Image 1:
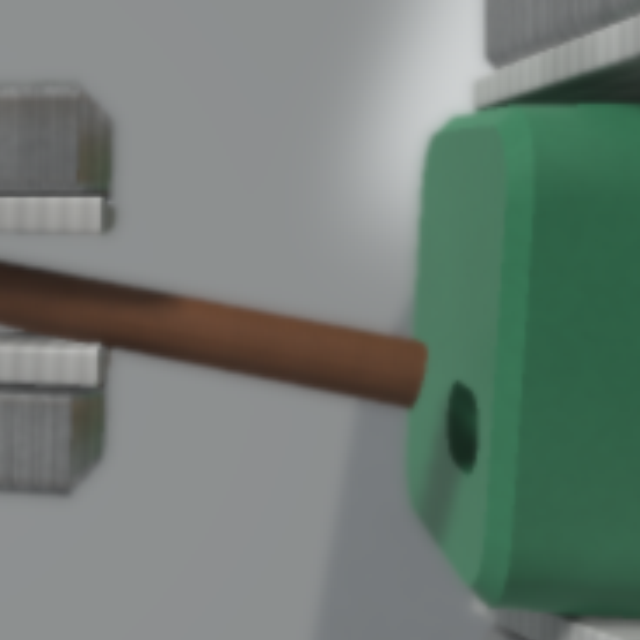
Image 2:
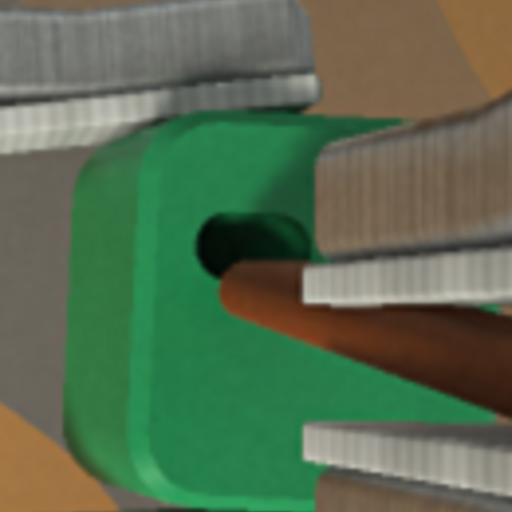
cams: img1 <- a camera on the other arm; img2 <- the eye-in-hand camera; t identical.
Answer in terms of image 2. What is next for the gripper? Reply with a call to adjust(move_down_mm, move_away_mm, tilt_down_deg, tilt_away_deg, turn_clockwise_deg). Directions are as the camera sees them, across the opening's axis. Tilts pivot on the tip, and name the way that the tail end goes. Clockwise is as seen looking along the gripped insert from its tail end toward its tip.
adjust(-3.4, 0.4, -10, 1, 3)

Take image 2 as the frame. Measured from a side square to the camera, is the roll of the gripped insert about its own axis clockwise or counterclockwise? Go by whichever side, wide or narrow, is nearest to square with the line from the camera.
counterclockwise
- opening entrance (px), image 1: [462, 426]
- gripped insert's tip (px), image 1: [411, 373]
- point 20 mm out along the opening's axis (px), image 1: [147, 412]
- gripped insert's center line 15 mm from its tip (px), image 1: [180, 327]
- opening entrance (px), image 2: [253, 247]
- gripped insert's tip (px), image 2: [271, 289]
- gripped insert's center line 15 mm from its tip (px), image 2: [374, 322]
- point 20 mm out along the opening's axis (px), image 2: [392, 229]
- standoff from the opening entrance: 3.2 mm
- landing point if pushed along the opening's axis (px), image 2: [252, 291]
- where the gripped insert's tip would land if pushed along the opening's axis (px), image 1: [464, 375]

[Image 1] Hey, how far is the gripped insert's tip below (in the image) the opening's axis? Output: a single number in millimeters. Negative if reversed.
-3.4

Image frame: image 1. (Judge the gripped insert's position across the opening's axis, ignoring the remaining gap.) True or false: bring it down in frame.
True
